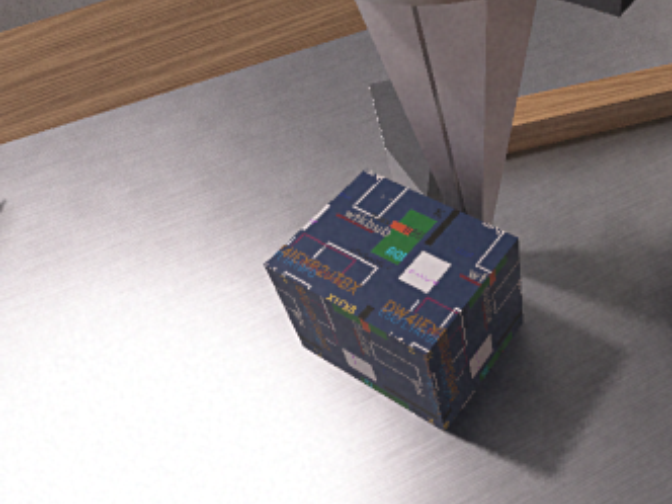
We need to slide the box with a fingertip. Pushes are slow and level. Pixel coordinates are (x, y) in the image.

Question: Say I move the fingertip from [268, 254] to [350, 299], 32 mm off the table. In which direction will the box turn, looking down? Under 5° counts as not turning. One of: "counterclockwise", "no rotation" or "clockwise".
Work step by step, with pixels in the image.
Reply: In the image, it goes mostly right.
The center of mass is at [403, 295]. Projected to the push's height, it's at [401, 286].
The push's line passes below the center of mass.
Pushing right, below the center of mass, turns it counterclockwise.
Answer: counterclockwise
